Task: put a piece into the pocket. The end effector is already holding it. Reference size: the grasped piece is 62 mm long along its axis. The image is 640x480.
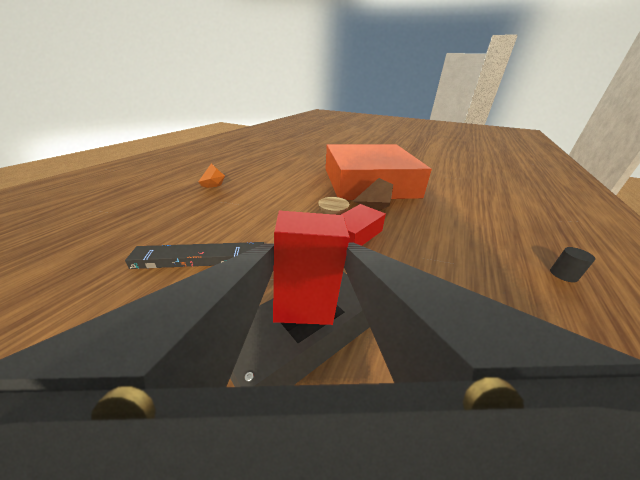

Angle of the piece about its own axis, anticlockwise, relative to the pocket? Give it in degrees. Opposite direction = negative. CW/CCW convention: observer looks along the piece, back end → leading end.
-37

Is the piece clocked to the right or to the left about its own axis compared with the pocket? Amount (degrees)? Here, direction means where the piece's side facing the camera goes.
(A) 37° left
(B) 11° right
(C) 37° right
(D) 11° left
A

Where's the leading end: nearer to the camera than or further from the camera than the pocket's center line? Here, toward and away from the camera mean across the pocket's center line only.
Nearer

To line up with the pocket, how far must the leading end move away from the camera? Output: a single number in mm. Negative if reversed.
3

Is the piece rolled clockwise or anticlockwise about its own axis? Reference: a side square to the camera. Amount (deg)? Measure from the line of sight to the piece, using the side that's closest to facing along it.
Anticlockwise, 4°

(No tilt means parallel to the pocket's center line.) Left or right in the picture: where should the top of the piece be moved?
Left

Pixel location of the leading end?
(303, 309)

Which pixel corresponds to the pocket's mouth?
(309, 313)

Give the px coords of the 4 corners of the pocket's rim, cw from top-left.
(273, 314), (319, 289), (345, 312), (297, 343)

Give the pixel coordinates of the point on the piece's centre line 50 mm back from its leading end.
(309, 242)

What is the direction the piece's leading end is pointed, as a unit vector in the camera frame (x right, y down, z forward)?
[-0.09, 0.84, 0.53]

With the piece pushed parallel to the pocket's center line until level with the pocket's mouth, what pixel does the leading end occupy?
(303, 317)

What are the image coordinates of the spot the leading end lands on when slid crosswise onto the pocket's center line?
(310, 304)

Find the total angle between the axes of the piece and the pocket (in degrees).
5°
